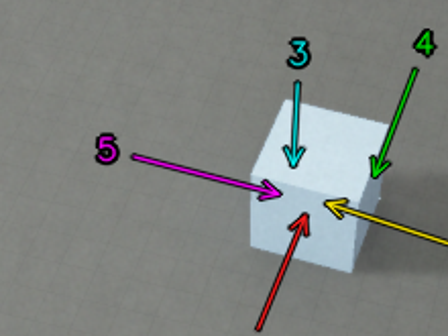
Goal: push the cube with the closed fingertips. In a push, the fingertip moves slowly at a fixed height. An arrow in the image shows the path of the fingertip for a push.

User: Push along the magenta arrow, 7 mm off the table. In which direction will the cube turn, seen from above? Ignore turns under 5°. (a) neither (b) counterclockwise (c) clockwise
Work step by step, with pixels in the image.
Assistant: The push goes from (133, 156) to (278, 194).
In the image, it goes mostly right.
The center of mass is at (318, 186). Projected to the push's height, it's at (317, 203).
The push's line passes through the center of mass.
Pushing right, through the center of mass, slides it with almost no turn.
Answer: a
